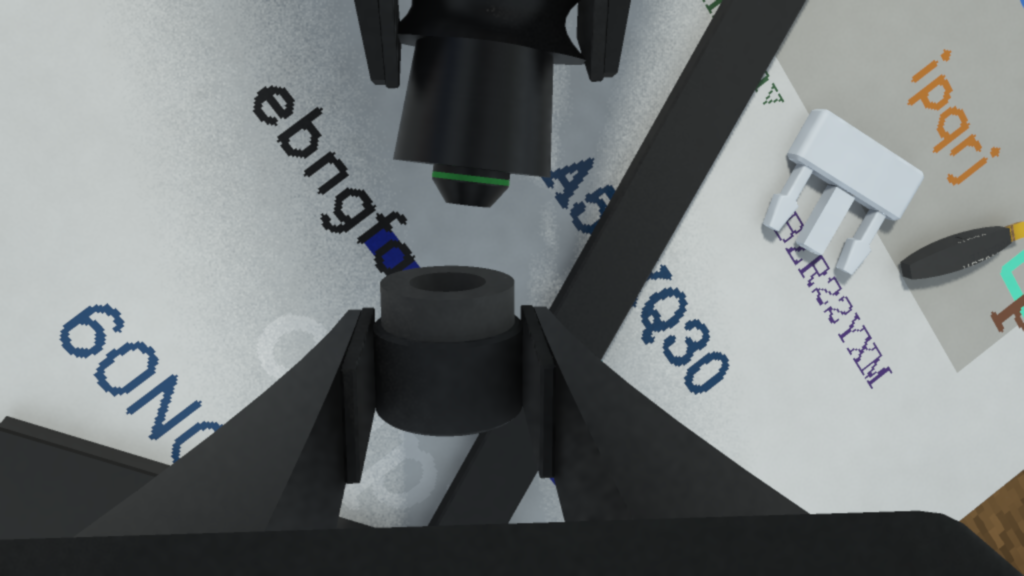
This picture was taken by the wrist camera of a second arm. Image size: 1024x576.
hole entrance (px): (447, 281)
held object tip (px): (468, 205)
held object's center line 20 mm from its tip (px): (480, 88)
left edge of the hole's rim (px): (409, 282)
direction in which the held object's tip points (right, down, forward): [-0.11, 0.99, 0.11]
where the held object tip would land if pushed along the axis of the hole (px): (468, 281)
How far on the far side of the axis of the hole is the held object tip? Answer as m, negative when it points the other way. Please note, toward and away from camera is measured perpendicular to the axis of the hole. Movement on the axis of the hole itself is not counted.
0.0000
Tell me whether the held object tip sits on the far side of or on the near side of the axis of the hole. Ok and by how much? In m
0.0000 m
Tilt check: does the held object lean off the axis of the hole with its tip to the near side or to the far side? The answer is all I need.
near side
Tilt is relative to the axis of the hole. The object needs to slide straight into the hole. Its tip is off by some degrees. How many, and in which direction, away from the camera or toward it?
8.5 degrees, toward the camera.
